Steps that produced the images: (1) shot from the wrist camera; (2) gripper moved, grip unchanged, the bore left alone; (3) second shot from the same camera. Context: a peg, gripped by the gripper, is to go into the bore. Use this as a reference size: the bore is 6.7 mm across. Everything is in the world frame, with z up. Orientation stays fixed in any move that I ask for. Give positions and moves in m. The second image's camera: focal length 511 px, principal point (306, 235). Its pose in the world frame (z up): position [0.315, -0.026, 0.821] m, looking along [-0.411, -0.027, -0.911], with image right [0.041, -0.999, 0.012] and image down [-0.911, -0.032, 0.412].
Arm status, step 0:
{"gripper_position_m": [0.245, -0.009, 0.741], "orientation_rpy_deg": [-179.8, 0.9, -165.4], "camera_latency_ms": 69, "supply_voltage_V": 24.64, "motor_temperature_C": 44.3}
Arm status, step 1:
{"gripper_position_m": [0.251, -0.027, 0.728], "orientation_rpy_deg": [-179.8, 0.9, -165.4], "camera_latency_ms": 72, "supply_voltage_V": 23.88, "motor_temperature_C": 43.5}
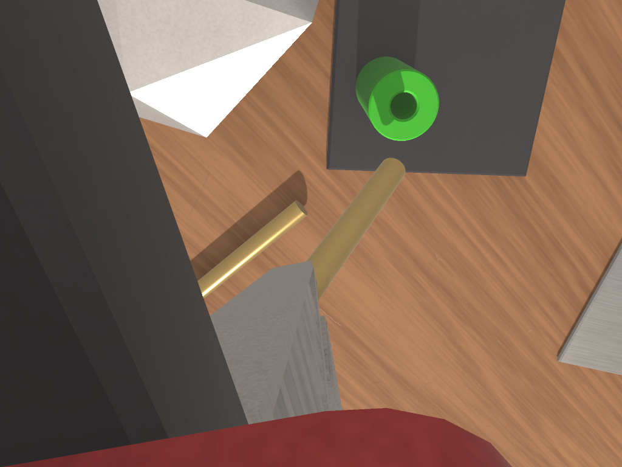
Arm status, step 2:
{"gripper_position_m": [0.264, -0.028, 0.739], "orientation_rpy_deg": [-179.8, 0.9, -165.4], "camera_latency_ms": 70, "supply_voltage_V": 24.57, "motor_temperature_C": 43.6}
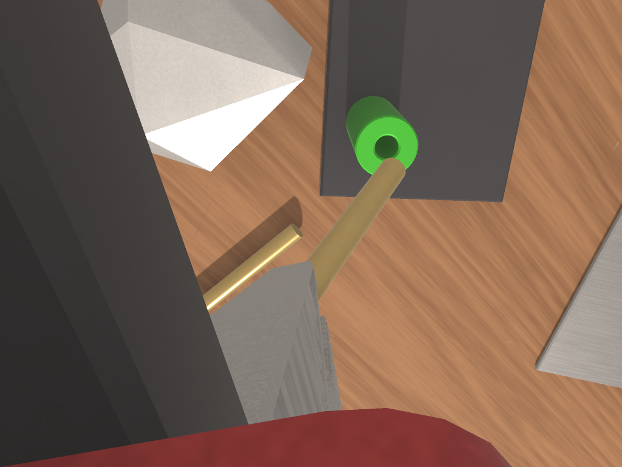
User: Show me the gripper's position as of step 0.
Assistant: [0.245, -0.009, 0.741]
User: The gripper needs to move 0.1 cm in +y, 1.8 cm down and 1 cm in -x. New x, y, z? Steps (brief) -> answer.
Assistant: Now at [0.264, -0.028, 0.739]
Move by [-0.010, 0.001, -0.018]
x: 0.264 - 0.010 = 0.254
y: -0.028 + 0.001 = -0.027
z: 0.739 - 0.018 = 0.721
So: [0.254, -0.027, 0.721]
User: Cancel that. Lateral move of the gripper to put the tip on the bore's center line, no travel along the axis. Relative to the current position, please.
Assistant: [0.001, -0.001, 0.000]
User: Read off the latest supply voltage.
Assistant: 24.57 V
